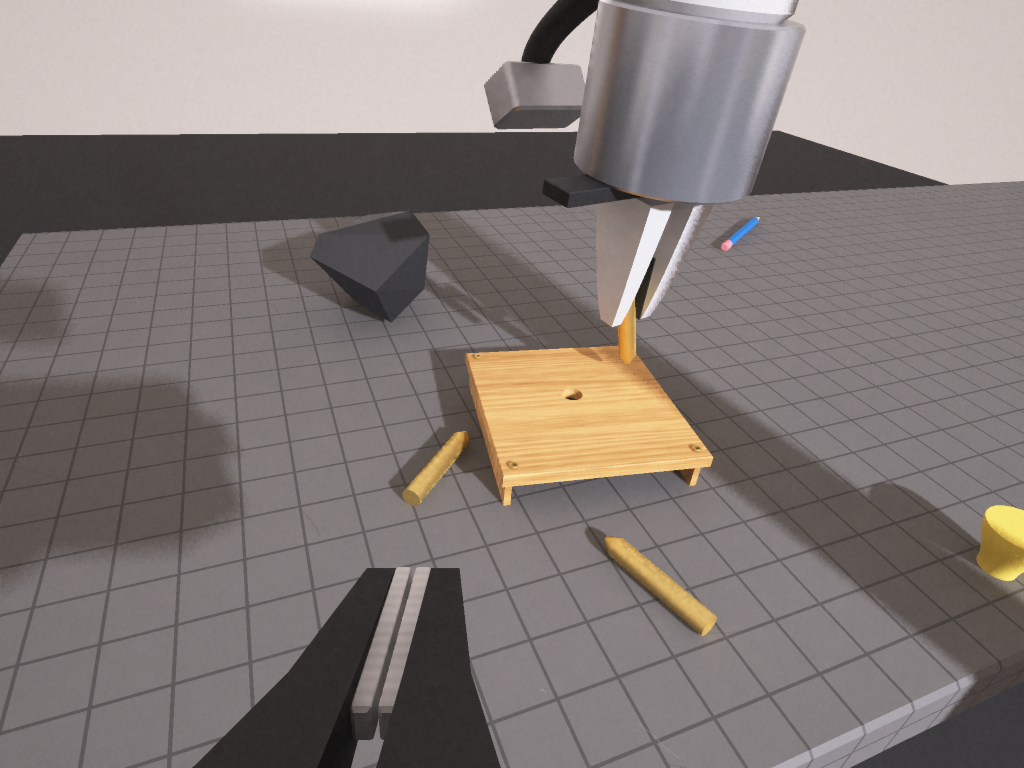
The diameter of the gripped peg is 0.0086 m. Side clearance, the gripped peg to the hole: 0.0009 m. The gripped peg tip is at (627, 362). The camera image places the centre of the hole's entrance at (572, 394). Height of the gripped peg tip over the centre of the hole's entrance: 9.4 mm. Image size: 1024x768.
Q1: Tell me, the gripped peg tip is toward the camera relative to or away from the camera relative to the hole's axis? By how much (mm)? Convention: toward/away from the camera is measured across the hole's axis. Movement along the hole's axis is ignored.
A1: away, 23.9 mm

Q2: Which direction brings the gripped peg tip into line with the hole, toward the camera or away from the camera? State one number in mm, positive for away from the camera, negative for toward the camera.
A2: -23.9

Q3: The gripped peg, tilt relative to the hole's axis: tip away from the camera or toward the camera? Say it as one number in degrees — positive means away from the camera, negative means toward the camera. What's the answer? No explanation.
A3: +7

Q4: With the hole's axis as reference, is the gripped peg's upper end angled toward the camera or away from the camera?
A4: toward

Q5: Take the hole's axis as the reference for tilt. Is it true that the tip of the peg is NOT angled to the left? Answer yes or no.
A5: yes

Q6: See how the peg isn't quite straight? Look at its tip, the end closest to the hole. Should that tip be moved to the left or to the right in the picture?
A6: Left

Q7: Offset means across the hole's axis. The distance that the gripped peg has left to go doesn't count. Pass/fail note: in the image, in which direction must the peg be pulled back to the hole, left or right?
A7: Left

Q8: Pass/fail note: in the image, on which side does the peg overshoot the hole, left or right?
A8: Right

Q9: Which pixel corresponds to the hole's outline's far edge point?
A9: (573, 388)

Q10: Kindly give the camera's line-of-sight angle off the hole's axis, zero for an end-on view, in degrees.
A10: 56°

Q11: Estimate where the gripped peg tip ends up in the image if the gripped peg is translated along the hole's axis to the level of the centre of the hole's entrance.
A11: (624, 377)
